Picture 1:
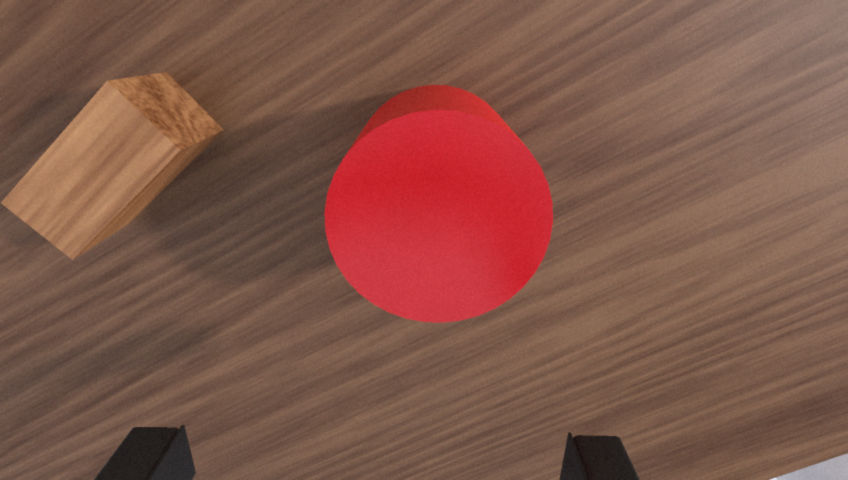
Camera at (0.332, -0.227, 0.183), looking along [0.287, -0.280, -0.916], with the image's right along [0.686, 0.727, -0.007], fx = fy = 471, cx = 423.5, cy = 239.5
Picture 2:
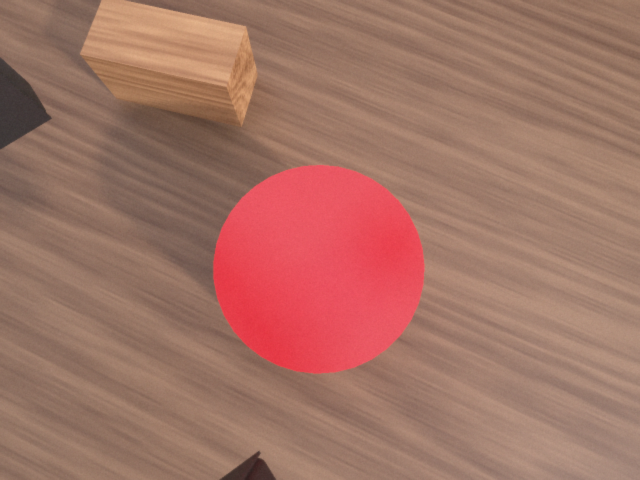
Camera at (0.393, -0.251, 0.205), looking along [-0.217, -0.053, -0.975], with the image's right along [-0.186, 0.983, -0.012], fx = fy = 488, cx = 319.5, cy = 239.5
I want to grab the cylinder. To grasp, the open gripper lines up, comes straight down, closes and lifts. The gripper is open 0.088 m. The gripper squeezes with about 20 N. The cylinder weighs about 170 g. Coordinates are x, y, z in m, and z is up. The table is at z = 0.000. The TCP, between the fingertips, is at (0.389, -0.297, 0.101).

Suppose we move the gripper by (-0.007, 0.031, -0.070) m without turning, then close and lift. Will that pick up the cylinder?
Yes

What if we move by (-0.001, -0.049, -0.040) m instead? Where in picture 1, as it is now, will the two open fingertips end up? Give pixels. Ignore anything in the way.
(158, 425) and (415, 430)

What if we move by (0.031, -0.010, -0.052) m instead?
(312, 394) and (554, 399)
